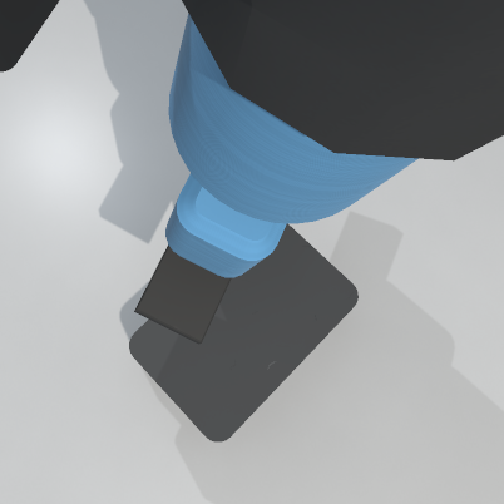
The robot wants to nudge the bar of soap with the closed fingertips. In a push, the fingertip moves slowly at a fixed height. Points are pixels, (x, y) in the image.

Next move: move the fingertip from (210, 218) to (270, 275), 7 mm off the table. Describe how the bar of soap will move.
It slides, and turns clockwise by about 30° (seen from above).
